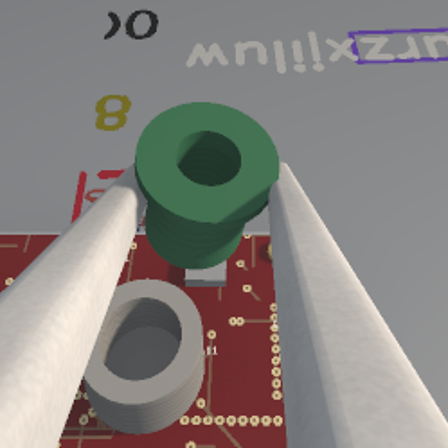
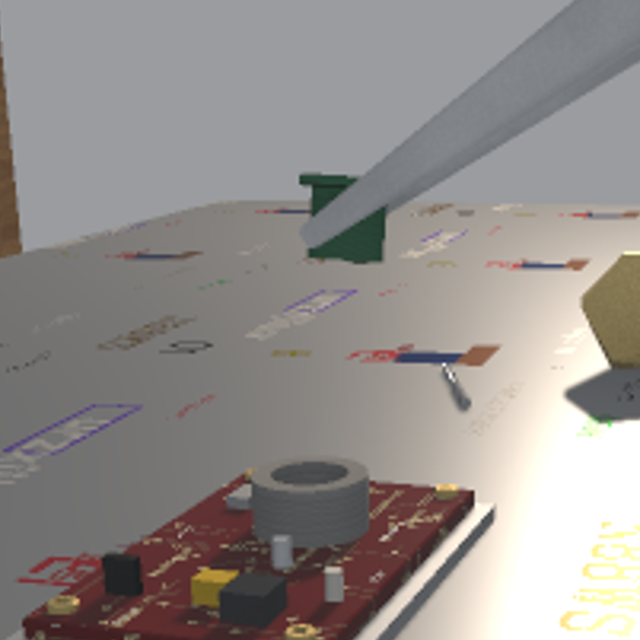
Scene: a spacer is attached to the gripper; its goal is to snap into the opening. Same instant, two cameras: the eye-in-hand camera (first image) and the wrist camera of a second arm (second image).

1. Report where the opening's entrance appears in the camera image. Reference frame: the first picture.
(140, 337)
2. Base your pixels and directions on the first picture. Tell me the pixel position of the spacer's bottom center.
(193, 222)
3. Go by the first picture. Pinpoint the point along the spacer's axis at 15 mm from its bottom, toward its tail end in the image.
(206, 167)
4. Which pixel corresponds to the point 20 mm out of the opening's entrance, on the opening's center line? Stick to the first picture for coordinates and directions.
(132, 282)
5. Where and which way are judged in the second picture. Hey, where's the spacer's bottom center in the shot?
(345, 260)
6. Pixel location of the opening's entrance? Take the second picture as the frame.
(309, 473)
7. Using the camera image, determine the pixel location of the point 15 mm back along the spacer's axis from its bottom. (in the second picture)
(349, 191)
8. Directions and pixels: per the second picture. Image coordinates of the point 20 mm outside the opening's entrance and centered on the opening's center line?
(305, 385)
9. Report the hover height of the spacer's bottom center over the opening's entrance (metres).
0.045 m
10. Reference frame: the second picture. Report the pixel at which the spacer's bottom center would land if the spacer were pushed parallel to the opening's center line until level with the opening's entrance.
(352, 458)
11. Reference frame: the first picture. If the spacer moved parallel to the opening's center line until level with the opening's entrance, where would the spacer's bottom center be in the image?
(203, 360)
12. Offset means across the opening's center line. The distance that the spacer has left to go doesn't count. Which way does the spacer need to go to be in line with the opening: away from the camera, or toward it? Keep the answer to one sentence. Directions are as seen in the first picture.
It needs to go away from the camera.
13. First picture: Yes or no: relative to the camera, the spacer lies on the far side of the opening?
No
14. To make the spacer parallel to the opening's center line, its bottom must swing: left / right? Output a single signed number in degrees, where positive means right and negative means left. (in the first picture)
9.2
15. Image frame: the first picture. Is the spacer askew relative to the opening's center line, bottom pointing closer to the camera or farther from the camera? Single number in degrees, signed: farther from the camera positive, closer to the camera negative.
4.3
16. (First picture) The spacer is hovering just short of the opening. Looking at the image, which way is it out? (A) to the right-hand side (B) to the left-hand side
A
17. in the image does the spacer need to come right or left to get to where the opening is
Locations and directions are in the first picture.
left
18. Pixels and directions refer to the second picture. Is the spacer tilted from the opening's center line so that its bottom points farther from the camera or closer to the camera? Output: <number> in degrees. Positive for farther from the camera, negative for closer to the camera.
-8.2
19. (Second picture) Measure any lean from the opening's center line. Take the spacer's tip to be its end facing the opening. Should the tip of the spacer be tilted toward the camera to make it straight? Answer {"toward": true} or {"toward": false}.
{"toward": false}
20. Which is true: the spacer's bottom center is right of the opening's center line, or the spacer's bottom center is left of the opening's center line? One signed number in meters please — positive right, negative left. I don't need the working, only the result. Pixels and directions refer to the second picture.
0.010
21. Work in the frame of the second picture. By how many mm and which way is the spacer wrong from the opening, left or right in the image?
10 mm right
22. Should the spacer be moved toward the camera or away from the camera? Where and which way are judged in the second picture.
toward the camera
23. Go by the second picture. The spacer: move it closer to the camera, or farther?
Closer
